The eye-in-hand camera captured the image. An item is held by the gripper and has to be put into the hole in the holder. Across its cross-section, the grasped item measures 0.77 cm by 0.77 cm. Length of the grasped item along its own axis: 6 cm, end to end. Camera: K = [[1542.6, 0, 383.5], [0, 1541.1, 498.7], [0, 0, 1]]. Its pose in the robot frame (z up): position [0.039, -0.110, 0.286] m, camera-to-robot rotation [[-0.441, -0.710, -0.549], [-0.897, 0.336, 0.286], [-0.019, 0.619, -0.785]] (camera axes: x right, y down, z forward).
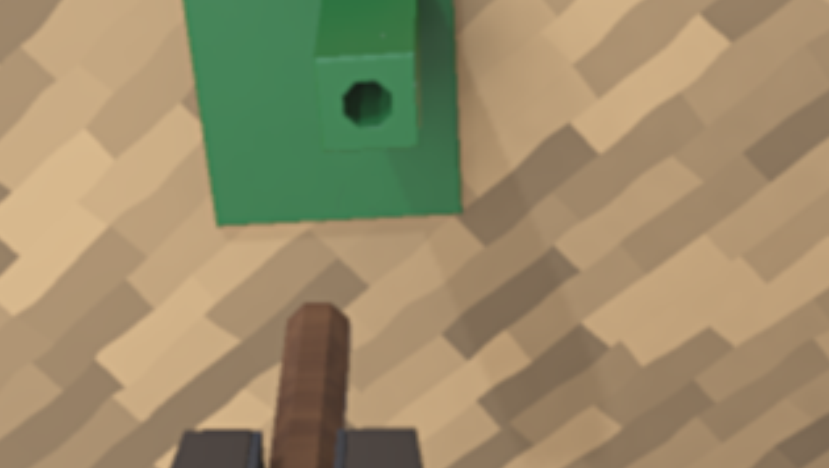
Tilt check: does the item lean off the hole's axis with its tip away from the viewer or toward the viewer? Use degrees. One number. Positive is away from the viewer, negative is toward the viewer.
0
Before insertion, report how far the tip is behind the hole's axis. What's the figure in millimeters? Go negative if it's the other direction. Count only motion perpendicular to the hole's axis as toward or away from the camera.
-3.1
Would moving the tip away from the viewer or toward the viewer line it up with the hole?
Away
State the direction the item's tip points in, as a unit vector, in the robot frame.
[0.00, 0.00, -1.00]
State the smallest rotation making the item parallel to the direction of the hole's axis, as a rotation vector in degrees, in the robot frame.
[0, 0, 0]
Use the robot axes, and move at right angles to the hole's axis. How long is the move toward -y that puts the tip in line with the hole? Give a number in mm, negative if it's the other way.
1.9
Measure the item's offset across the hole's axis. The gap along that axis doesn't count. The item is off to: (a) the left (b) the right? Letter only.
a
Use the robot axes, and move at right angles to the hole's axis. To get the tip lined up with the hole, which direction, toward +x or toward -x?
-x
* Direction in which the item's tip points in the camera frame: [0.02, -0.62, 0.79]
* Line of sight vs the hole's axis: 24°
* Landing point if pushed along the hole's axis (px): (343, 84)
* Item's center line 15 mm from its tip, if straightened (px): (312, 398)
